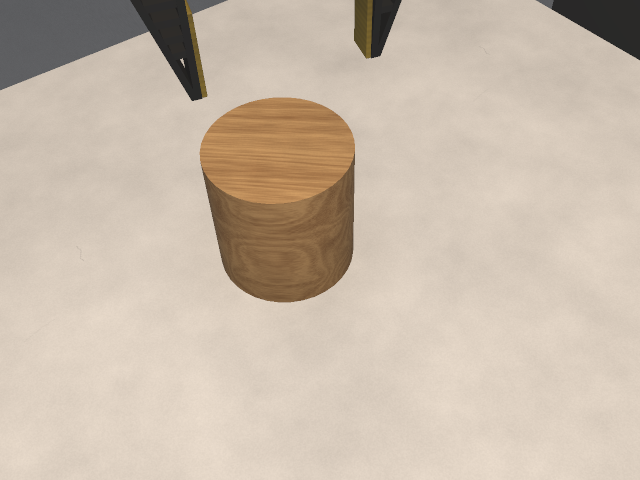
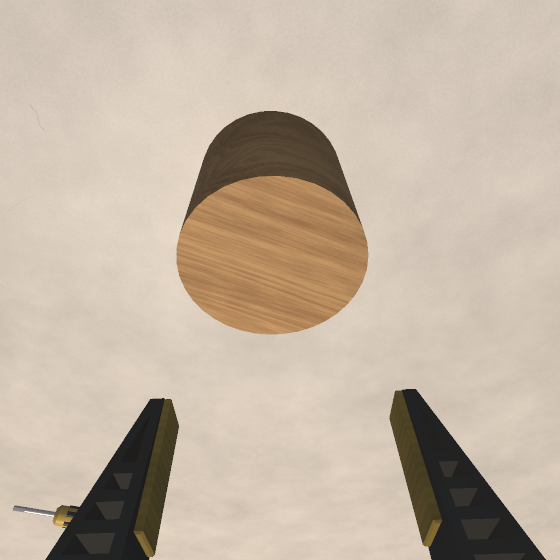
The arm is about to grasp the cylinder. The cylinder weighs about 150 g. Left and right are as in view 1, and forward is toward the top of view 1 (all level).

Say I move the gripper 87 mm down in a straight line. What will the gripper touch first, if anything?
The cylinder
